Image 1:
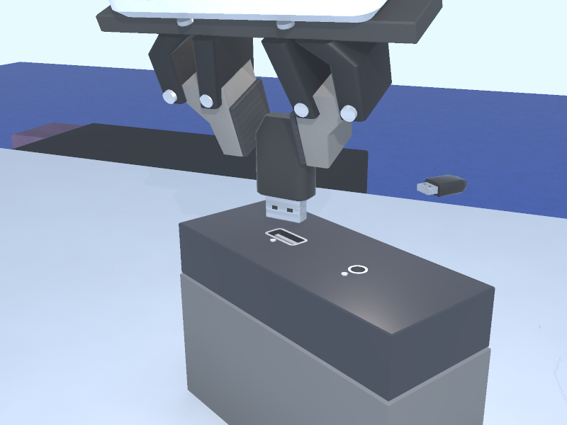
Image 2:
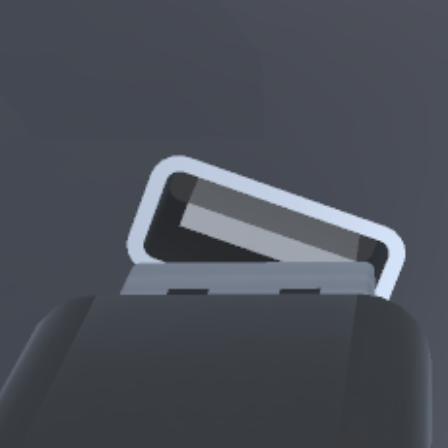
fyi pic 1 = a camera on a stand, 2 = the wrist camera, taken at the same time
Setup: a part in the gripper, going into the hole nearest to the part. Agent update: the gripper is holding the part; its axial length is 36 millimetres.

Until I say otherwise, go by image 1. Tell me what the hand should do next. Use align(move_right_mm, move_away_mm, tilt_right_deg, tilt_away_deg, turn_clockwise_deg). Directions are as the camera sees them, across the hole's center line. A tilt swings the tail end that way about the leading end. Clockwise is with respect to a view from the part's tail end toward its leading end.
align(-0.1, 0.1, 0, 0, 21)
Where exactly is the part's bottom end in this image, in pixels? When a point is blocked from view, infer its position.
(286, 217)
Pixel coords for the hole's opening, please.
(286, 236)
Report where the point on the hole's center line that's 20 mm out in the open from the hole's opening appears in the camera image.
(285, 182)
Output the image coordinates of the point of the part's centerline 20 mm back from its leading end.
(285, 162)
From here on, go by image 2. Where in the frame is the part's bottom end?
(254, 304)
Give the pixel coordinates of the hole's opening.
(266, 249)
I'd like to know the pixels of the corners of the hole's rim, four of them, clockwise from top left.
(171, 167), (393, 245), (359, 329), (139, 253)
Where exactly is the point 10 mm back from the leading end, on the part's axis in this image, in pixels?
(228, 397)
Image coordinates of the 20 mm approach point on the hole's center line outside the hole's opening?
(216, 428)
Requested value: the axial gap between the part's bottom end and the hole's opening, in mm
7.1
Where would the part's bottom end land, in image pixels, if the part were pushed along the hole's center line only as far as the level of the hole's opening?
(269, 250)
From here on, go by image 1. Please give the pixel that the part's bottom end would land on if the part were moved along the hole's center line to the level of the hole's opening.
(286, 236)
